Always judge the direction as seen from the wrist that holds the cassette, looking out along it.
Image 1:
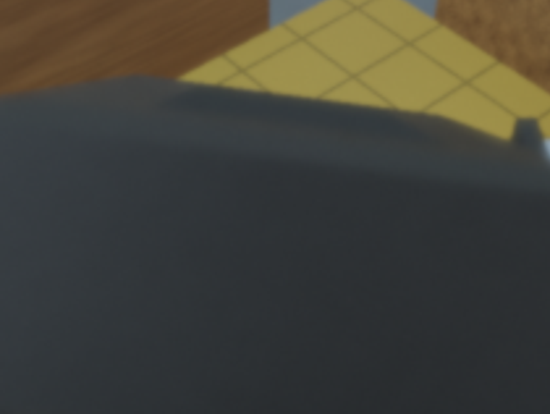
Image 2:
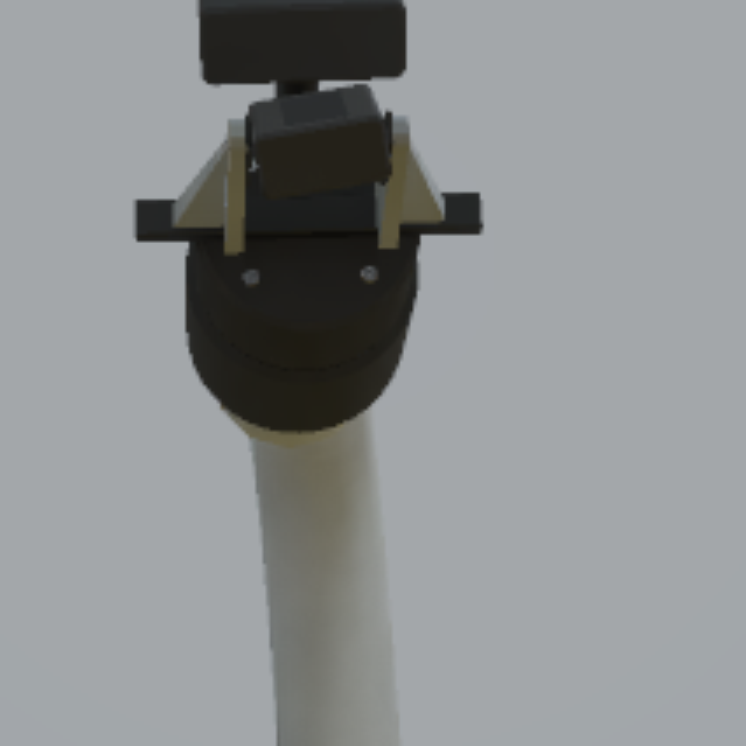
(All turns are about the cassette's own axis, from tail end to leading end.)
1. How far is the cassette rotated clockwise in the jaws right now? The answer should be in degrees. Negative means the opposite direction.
9

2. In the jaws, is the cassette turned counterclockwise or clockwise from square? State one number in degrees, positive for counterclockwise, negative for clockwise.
-9
